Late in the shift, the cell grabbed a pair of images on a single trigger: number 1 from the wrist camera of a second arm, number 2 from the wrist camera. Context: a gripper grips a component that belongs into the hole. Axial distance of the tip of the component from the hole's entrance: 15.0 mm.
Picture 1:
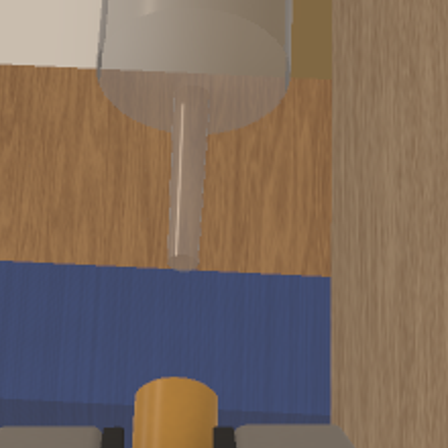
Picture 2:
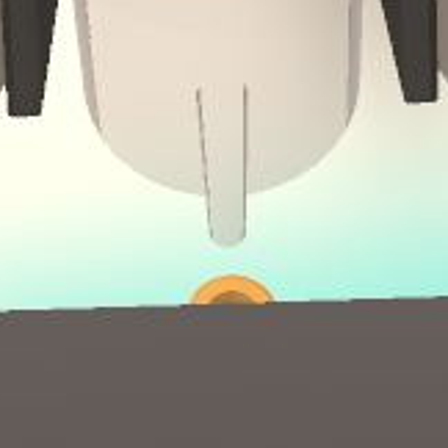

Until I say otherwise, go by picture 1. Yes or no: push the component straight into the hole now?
Yes. It's lined up and straight, so guide it straight in.
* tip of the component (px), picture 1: [182, 263]
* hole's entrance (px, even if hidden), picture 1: [176, 396]
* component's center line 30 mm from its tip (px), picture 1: [195, 27]
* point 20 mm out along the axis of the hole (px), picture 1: [186, 221]
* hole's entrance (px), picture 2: [232, 315]
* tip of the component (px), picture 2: [227, 230]
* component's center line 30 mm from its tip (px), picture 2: [219, 26]
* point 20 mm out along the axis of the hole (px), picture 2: [227, 198]
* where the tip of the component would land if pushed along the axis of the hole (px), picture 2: [231, 316]
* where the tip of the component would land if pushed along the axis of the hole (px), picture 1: [175, 395]
